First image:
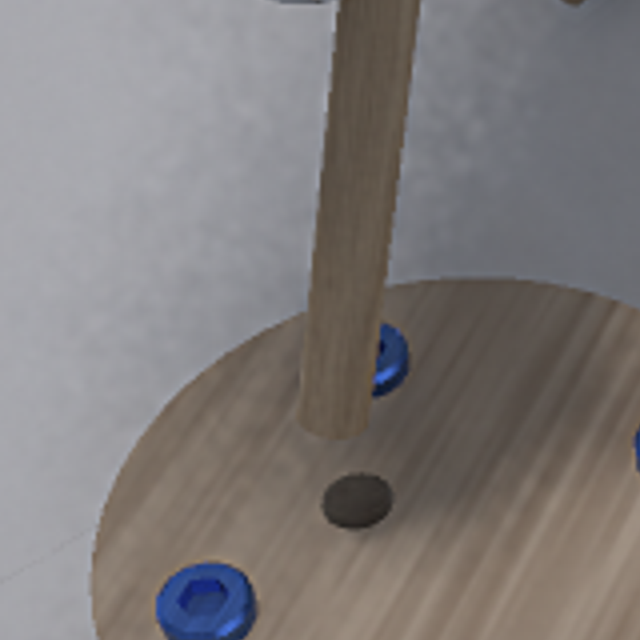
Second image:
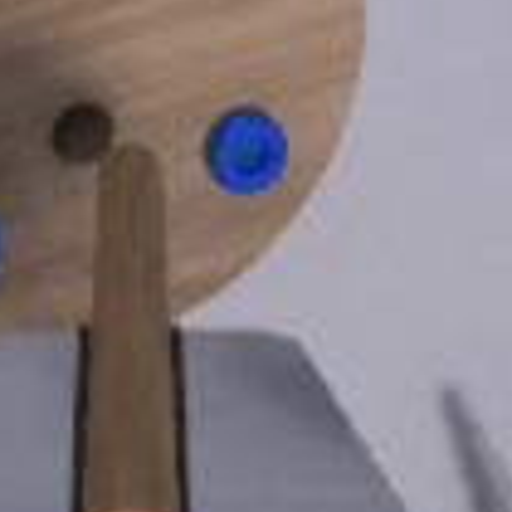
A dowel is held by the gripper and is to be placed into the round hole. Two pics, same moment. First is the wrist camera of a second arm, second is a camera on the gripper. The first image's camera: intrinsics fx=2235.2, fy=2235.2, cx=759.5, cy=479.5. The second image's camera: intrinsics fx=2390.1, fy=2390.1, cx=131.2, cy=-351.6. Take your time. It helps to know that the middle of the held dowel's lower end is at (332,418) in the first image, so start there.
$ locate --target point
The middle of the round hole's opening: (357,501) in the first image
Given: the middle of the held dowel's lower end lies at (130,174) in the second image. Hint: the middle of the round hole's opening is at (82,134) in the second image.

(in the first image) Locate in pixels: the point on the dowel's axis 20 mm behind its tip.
(360,168)
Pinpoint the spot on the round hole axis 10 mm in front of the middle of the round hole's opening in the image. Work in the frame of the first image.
(338,412)
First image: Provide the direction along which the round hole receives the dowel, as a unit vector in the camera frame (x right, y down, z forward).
[-0.01, 0.63, 0.78]
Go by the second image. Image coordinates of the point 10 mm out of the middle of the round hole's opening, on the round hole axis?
(123,175)
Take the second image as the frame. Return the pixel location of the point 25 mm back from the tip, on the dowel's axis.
(130,297)
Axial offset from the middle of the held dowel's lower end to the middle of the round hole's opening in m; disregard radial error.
0.0100 m
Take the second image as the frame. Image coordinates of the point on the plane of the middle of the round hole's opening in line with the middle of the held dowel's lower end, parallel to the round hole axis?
(89,134)
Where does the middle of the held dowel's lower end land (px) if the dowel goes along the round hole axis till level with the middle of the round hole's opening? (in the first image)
(352,506)
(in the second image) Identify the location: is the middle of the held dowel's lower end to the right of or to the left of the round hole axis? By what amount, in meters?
Right, 0.0006 m
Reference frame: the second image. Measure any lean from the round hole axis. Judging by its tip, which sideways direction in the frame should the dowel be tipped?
Left
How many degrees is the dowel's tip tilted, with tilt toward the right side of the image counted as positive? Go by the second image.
19°
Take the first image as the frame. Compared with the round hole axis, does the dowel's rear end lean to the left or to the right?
Right
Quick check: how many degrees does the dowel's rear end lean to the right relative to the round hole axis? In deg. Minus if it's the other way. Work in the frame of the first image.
15
